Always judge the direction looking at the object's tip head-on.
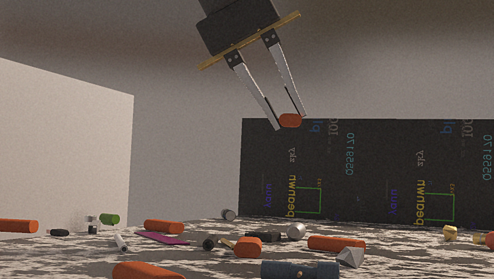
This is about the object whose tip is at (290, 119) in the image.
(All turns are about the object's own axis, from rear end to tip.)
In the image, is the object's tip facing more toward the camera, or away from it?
Toward
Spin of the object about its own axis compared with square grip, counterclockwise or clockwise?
Clockwise
